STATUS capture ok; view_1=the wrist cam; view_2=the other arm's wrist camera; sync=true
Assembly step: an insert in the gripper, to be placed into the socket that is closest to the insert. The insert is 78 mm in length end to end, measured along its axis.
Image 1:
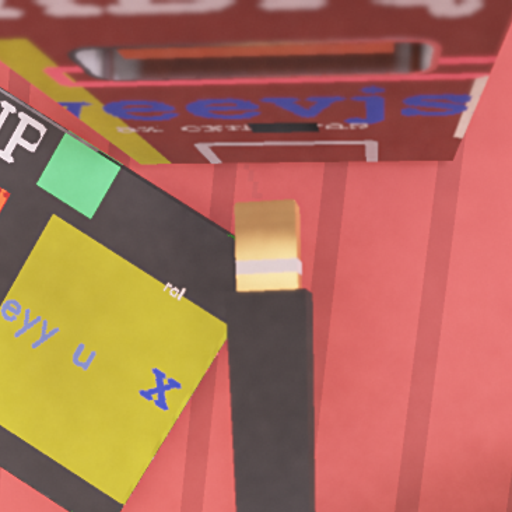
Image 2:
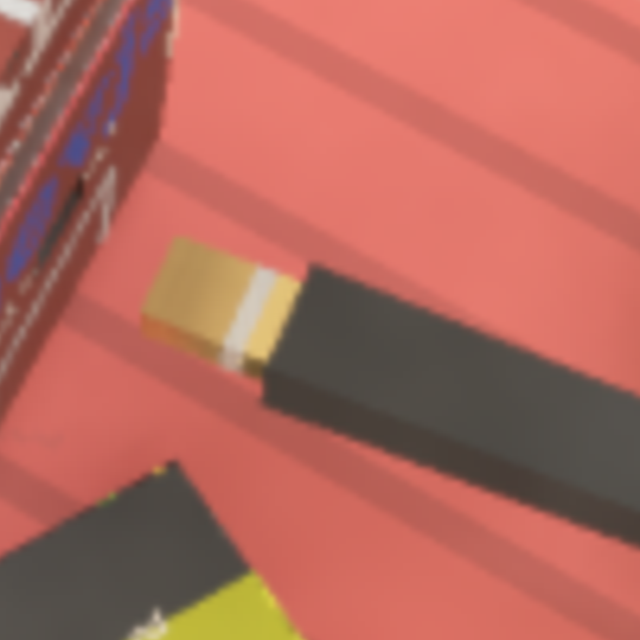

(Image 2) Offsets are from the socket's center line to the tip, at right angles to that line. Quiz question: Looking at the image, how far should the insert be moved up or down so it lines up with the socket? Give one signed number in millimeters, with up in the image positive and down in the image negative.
+0.9 mm
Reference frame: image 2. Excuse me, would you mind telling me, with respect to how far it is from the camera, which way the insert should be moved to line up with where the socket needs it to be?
Farther from the camera
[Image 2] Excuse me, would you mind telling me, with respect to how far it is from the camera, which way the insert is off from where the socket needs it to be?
Too near the camera
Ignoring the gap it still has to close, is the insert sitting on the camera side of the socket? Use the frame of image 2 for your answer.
Yes
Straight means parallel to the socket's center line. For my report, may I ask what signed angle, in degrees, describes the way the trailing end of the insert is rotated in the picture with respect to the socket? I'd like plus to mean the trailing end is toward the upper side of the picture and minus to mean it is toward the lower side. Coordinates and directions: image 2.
+3°
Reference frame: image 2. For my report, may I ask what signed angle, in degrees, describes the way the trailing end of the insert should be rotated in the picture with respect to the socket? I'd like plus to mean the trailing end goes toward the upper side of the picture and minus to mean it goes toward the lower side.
-3°
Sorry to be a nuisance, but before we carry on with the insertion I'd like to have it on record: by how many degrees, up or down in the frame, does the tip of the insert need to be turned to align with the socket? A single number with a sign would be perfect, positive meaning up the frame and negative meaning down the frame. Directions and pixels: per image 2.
+3°
